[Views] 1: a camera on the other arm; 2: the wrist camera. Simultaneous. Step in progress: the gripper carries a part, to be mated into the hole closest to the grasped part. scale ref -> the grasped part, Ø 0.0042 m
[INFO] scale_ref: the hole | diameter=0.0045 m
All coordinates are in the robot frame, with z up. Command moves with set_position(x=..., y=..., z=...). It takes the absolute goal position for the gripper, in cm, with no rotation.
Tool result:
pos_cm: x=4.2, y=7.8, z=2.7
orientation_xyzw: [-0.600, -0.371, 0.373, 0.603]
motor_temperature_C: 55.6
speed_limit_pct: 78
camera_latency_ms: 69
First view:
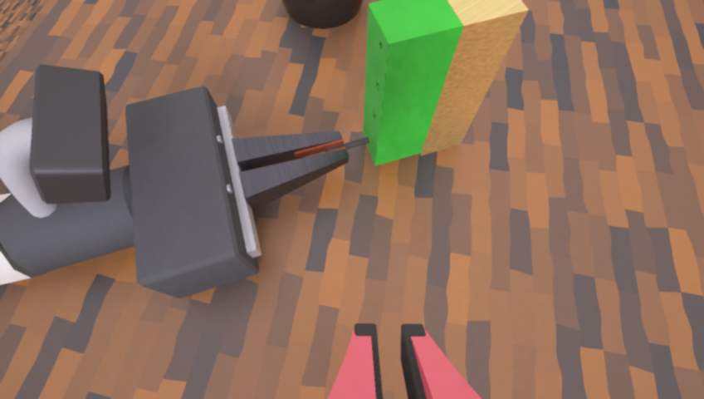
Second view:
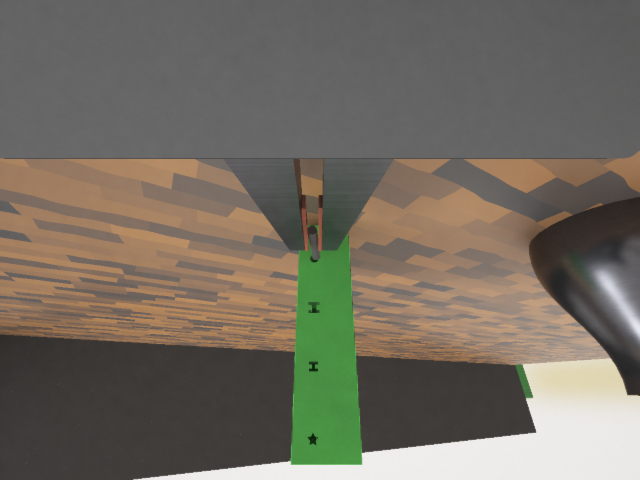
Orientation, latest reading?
[-0.600, -0.371, 0.373, 0.603]
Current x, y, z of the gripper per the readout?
x=4.2, y=7.8, z=2.7
